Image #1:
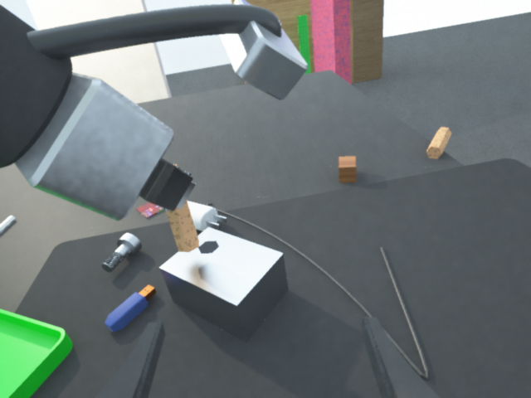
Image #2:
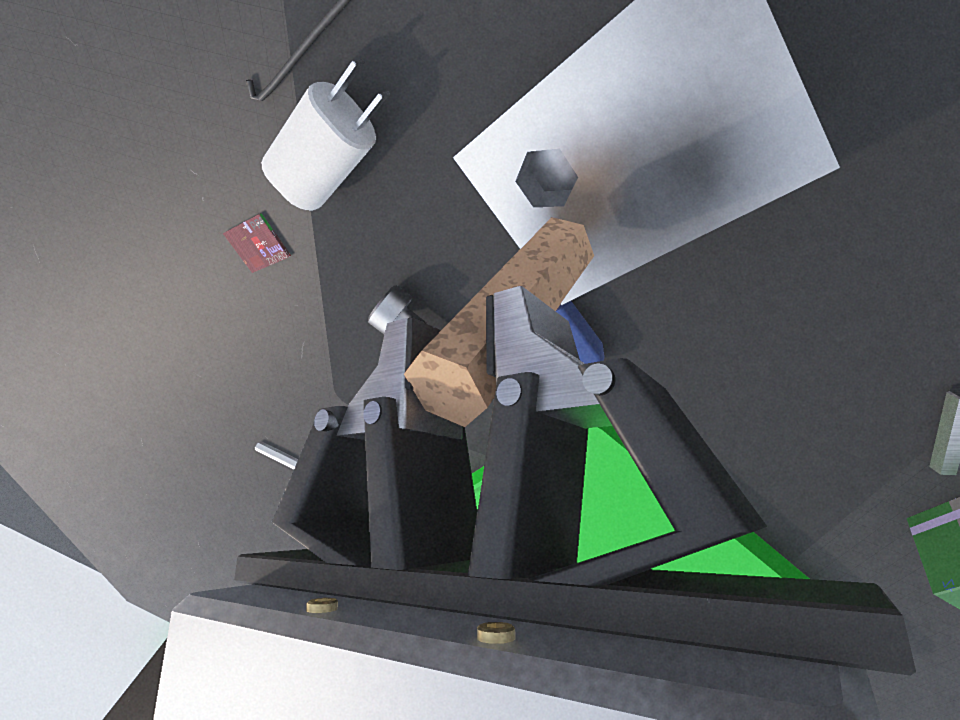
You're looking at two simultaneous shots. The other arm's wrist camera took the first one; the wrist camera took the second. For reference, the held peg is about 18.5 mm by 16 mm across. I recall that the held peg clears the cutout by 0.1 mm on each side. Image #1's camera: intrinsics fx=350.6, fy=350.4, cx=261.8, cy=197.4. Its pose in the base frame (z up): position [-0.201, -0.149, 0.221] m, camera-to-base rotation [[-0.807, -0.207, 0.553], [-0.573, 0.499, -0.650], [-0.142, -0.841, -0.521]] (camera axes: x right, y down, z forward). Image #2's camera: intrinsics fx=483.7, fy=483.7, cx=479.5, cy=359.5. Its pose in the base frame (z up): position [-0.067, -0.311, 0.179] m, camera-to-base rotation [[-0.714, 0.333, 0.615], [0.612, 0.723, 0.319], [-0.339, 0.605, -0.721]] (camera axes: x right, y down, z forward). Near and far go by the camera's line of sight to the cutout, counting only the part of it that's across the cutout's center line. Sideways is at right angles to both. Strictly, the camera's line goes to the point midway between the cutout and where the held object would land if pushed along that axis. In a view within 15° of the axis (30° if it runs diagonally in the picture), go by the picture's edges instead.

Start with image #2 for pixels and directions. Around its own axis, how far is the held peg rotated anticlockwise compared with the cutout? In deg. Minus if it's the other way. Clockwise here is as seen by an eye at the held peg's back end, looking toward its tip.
-13
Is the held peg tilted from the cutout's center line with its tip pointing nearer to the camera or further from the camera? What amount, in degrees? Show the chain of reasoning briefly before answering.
If it were straight, the held peg would be seen about 28° from end-on
It's seen about 31° from end-on
Its back end leans 31 - 28 = 3° further from the camera, so its tip points nearer to the camera
Answer: Nearer, 3°
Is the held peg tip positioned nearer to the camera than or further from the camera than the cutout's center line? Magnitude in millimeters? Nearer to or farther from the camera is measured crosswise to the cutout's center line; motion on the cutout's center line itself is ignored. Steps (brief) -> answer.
Image #2: tip at [562, 247], cutout at [545, 179]
Image #1: tip at [189, 246], cutout at [208, 247]
Let g be the gap along the axis, d the offset away from image #2's camera, and s the offset to the right in image #2
s ≈ 14.1 mm
In image #2 it looks 11.5 mm out along the axis: 0.39 g + 0.92 d - 0.11 s = 11.5
In image #1 it looks 5.0 mm out along the axis: 0.8 g + 0.28 d - 0.54 s = 5.0
Solving: g = 12.7 mm, d = 8.8 mm
Answer: Further, 8.8 mm
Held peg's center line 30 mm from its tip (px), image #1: [178, 212]
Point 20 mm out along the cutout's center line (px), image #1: [203, 228]
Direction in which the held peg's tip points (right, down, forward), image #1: [0.18, 0.90, 0.40]
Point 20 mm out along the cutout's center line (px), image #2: [527, 205]
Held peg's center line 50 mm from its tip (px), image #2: [482, 344]
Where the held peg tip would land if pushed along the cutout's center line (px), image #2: [572, 229]
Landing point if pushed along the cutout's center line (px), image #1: [193, 258]
